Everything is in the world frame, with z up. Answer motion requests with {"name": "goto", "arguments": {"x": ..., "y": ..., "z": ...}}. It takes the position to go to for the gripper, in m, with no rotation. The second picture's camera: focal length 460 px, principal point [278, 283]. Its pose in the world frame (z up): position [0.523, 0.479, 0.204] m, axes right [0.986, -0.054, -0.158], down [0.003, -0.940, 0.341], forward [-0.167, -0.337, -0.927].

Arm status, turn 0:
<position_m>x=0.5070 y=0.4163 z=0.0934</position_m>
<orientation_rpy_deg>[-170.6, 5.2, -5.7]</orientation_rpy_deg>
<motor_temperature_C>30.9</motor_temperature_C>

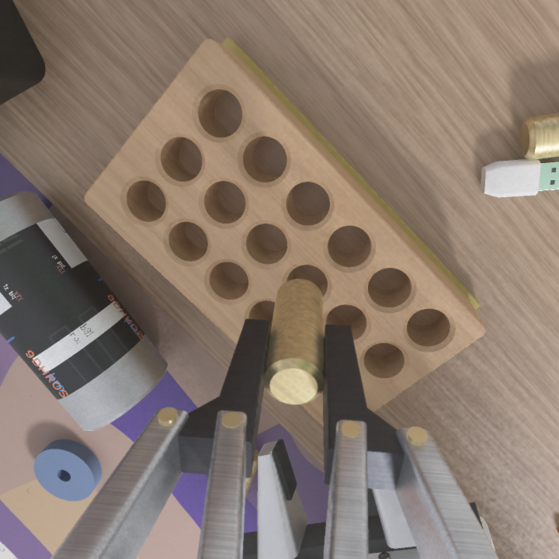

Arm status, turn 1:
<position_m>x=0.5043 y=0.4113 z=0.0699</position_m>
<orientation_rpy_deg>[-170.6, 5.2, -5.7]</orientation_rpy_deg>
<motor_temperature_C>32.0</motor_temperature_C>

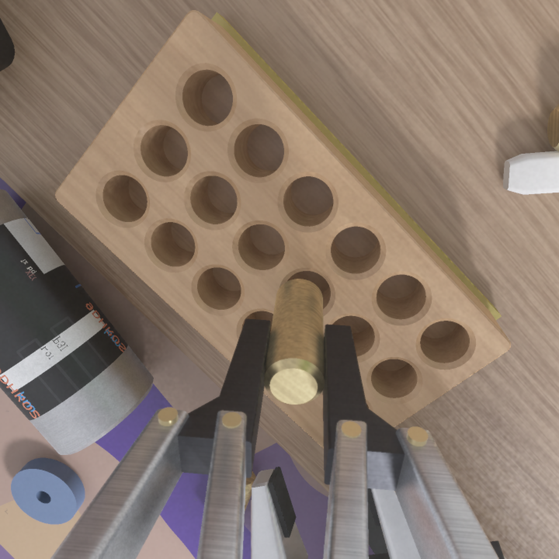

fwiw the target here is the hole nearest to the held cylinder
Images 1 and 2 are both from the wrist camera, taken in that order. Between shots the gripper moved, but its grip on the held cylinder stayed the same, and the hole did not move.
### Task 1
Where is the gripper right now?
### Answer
x=0.5043 y=0.4113 z=0.0699
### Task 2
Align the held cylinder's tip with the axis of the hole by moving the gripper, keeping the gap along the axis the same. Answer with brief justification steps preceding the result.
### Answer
Now at x=0.5043 y=0.4113 z=0.0699
Move by x=0.0021 y=-0.0016 z=0.0000
x: 0.5043 + 0.0021 = 0.5064
y: 0.4113 - 0.0016 = 0.4097
z: 0.0699 + 0.0000 = 0.0699
=> {"name": "goto", "arguments": {"x": 0.5064, "y": 0.4097, "z": 0.0699}}
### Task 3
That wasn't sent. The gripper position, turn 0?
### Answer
x=0.5070 y=0.4163 z=0.0934
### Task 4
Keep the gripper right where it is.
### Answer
{"name": "goto", "arguments": {"x": 0.5043, "y": 0.4113, "z": 0.0699}}
